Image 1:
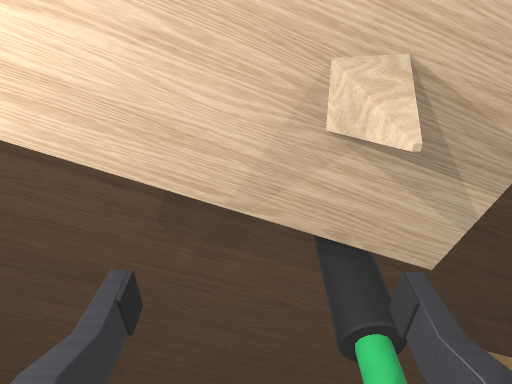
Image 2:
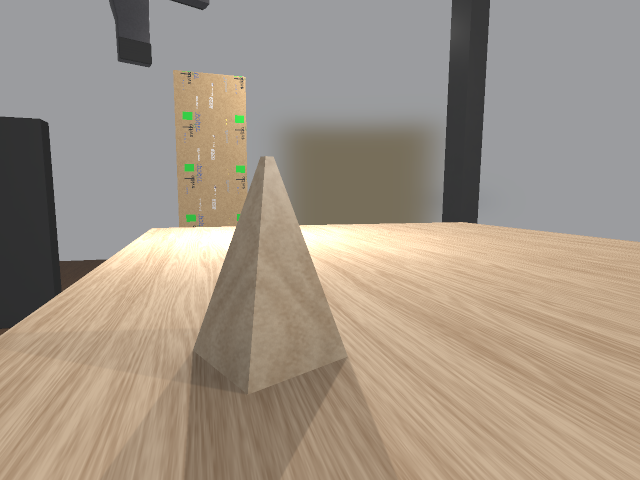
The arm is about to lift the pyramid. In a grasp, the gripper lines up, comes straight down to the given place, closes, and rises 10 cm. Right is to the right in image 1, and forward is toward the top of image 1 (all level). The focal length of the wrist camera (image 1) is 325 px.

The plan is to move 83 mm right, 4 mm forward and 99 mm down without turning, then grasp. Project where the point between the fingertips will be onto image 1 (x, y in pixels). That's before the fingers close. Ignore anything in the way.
[390, 167]

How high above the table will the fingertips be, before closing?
81 mm

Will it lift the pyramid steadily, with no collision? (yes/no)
no

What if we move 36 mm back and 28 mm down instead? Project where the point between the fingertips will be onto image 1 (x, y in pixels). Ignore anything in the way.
[264, 293]

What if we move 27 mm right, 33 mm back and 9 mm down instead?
[321, 321]
